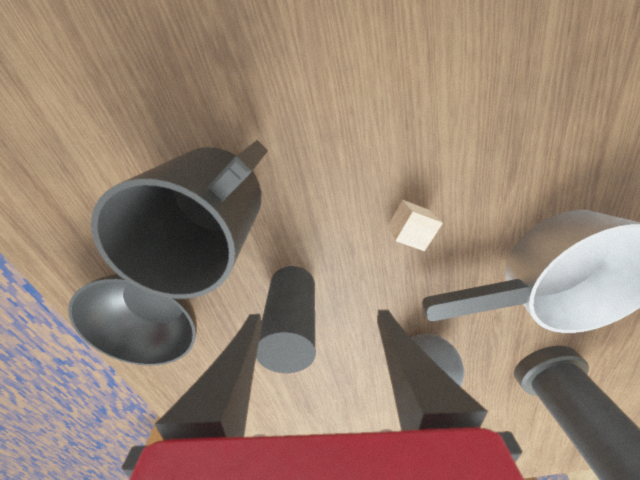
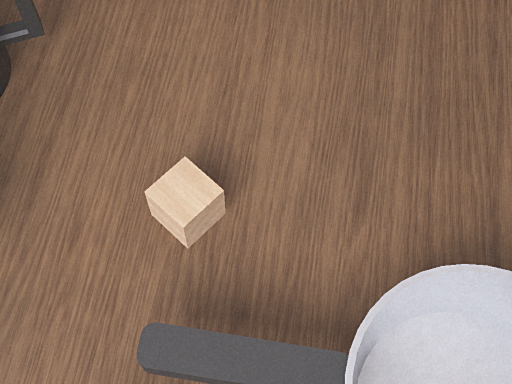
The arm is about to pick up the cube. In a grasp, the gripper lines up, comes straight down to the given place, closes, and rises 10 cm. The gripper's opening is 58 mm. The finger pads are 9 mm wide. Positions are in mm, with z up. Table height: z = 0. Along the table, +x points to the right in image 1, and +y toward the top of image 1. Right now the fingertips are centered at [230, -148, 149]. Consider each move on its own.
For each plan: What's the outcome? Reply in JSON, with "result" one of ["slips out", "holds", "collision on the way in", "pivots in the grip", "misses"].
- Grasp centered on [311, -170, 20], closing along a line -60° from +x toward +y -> {"result": "slips out"}
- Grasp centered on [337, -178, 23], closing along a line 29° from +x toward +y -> {"result": "slips out"}
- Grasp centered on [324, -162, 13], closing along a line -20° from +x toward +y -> {"result": "holds"}
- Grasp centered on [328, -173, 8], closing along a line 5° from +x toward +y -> {"result": "holds"}
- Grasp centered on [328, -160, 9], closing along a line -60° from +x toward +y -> {"result": "holds"}
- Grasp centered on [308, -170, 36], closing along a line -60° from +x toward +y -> {"result": "misses"}
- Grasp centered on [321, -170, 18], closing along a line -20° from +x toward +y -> {"result": "holds"}
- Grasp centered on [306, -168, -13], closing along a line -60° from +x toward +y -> {"result": "collision on the way in"}
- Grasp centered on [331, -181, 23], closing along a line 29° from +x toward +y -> {"result": "slips out"}
